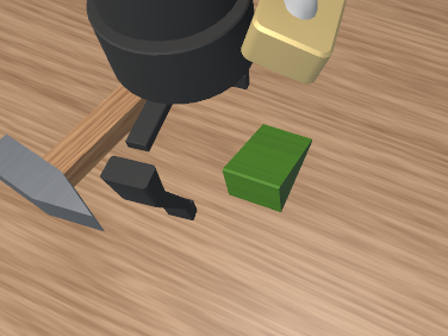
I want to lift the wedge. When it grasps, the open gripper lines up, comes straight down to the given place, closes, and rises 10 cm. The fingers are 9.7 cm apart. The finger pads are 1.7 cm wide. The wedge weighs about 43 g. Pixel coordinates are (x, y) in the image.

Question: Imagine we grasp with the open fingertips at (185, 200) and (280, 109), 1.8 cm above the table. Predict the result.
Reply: It slips out of the fingers as they lift.
